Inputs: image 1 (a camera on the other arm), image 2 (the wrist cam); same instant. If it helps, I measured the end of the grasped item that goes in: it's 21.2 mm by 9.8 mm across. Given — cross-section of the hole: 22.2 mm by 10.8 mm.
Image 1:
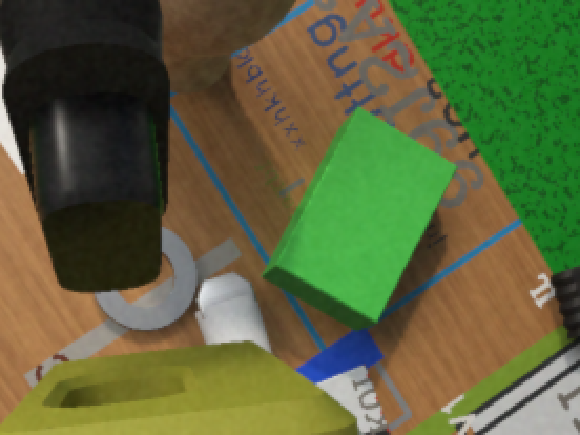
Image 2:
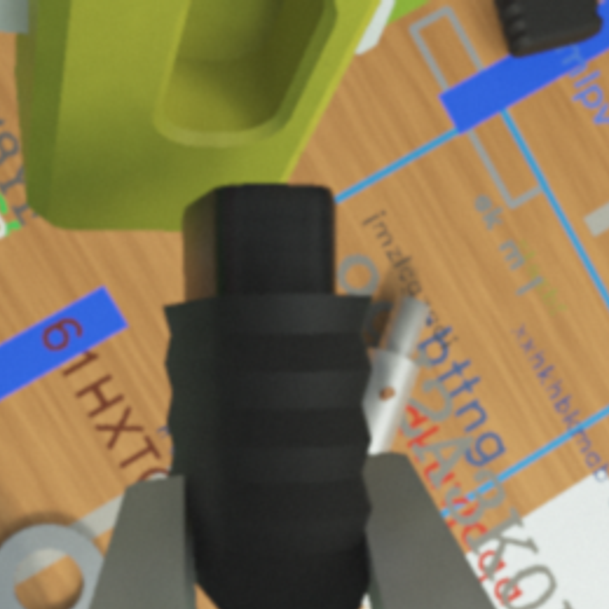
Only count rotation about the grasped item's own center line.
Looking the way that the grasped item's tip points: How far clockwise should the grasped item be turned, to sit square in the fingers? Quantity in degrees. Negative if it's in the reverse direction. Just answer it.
-13

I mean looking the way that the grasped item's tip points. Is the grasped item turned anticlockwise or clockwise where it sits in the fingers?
clockwise

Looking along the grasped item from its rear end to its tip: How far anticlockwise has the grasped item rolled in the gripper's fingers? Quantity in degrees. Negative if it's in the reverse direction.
-13
